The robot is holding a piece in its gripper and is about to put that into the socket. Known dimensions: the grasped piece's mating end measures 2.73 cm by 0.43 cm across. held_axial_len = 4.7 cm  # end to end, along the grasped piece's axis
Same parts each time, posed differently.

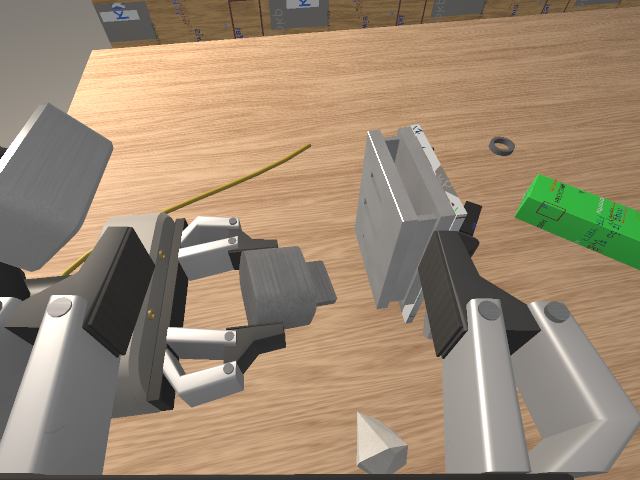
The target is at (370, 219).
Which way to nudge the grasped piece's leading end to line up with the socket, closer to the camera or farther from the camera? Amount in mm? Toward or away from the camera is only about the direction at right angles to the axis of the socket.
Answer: 7.8 mm closer
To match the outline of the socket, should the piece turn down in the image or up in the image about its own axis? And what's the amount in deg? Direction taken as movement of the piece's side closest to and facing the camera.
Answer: 1 degree down
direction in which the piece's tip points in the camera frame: [0.92, -0.08, 0.38]

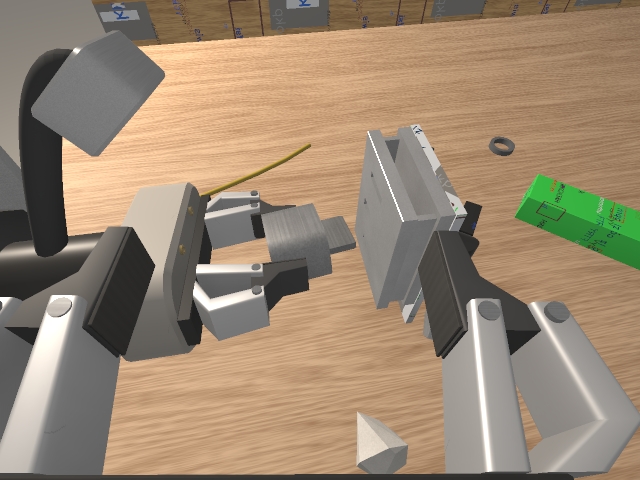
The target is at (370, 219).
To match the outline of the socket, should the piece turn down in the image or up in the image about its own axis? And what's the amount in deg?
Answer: 14 degrees down
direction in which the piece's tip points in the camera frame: [0.96, -0.24, 0.12]

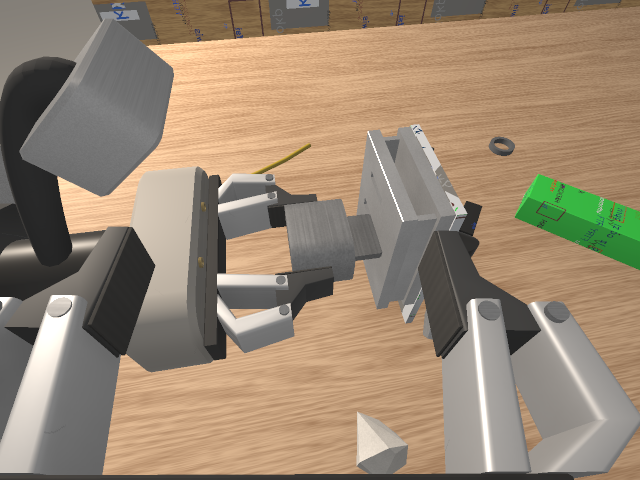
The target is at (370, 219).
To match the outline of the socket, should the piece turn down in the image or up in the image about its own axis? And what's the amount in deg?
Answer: 0 degrees
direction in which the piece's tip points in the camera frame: [0.99, -0.12, 0.10]

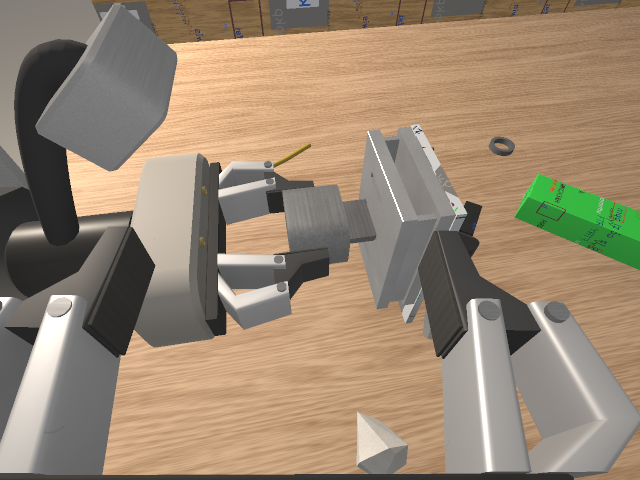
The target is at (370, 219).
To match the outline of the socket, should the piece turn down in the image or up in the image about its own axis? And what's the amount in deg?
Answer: 0 degrees
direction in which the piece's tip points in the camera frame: [0.99, -0.12, 0.10]

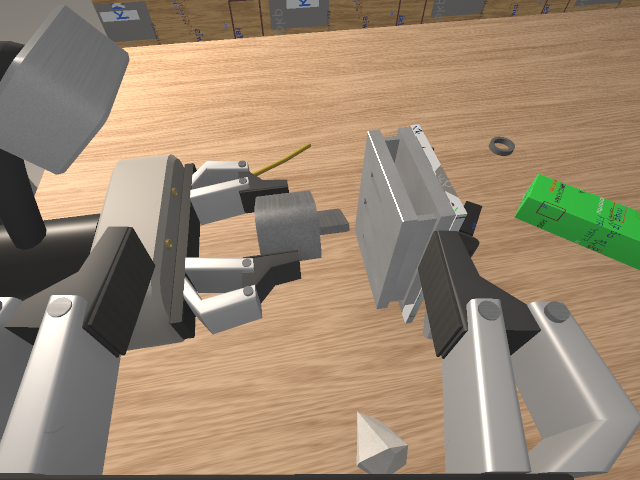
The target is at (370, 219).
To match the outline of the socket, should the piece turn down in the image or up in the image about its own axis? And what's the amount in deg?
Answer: 31 degrees down
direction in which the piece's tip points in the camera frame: [0.99, -0.13, 0.09]

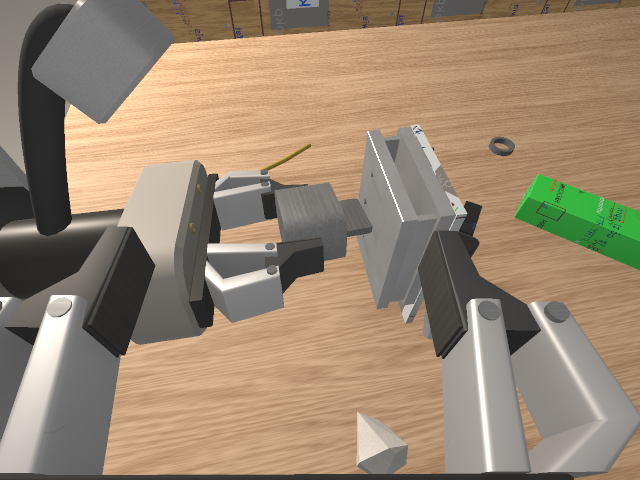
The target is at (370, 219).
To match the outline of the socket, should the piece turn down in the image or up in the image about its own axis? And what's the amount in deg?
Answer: 11 degrees down
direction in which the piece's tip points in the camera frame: [0.97, -0.17, 0.16]

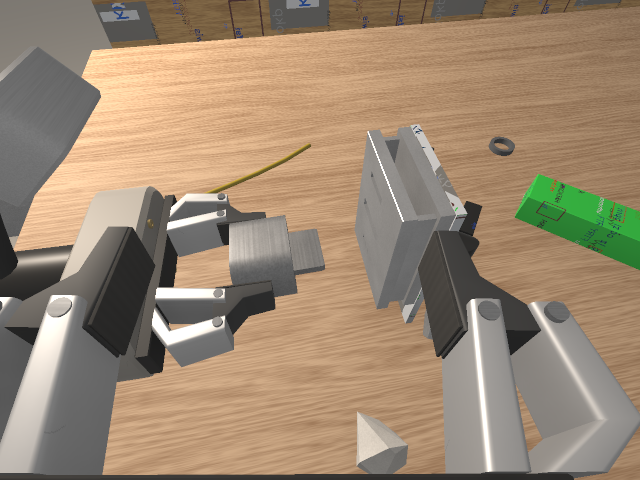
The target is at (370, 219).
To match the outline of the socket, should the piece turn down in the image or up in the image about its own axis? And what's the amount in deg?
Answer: 4 degrees down
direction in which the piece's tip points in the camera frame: [0.98, -0.16, 0.07]

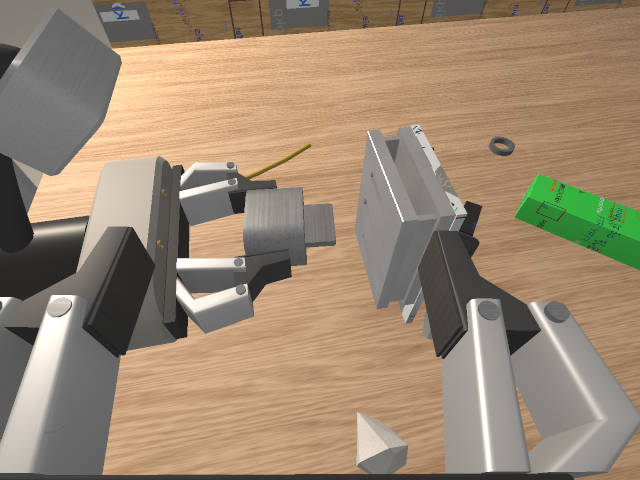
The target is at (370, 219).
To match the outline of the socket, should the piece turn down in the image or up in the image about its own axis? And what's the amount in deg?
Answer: 0 degrees
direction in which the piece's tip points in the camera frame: [1.00, -0.06, 0.01]
